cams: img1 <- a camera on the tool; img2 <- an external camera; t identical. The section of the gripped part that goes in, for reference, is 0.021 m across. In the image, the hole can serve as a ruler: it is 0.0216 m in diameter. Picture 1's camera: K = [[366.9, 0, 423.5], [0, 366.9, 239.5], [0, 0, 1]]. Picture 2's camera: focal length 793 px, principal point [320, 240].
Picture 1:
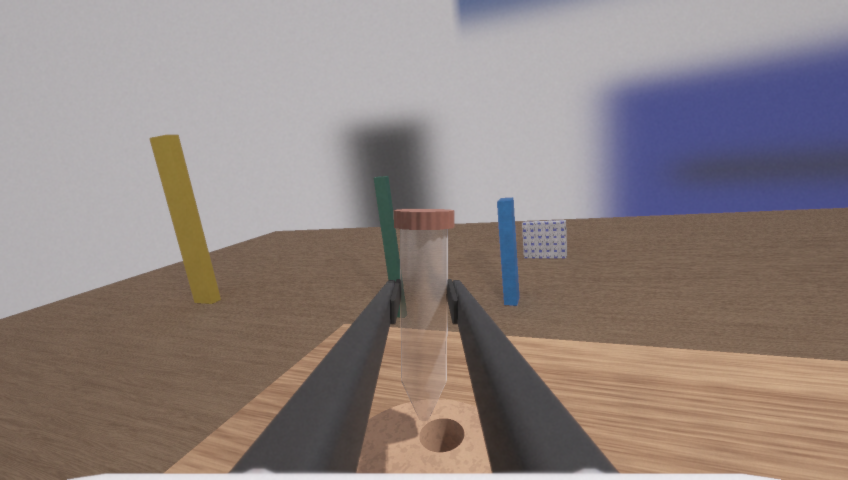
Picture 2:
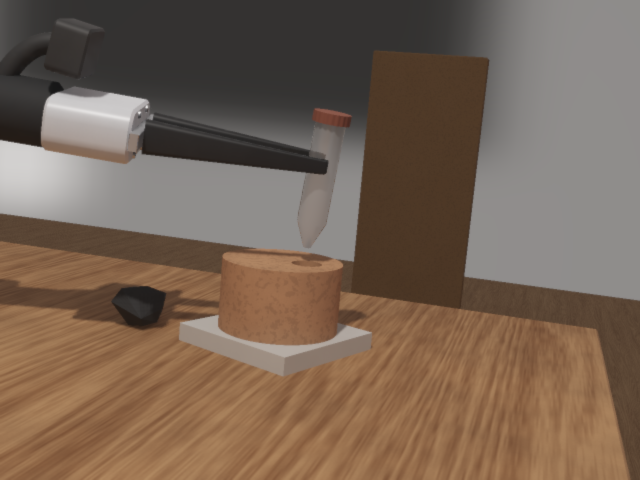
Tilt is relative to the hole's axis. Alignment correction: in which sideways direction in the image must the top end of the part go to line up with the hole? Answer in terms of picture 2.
Left
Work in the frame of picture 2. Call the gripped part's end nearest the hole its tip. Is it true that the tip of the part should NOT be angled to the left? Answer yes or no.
yes
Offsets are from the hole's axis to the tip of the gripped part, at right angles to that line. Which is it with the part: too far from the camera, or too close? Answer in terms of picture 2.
Too far from the camera, 7 mm.
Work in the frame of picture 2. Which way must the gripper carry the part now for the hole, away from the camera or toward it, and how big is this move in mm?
Toward the camera, 7 mm.
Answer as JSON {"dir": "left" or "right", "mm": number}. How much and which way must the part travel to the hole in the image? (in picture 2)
{"dir": "right", "mm": 1}
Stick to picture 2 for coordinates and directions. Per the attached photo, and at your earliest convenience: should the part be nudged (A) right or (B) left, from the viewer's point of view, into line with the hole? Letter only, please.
A
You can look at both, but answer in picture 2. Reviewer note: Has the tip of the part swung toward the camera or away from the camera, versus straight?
The tip has swung 6.1° away from the camera.
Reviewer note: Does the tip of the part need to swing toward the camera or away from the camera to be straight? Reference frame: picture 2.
The tip needs to swing 6.1° toward the camera.
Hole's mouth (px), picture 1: [441, 434]
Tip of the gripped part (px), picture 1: [423, 417]
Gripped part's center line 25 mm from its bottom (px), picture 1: [423, 366]
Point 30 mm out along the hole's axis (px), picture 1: [434, 378]
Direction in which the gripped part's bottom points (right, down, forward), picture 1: [0.00, 0.99, 0.13]
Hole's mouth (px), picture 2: [306, 263]
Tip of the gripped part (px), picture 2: [306, 247]
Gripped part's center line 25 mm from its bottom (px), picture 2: [313, 213]
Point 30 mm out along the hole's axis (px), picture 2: [310, 221]
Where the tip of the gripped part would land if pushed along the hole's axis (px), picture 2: [305, 261]
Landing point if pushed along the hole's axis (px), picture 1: [426, 436]
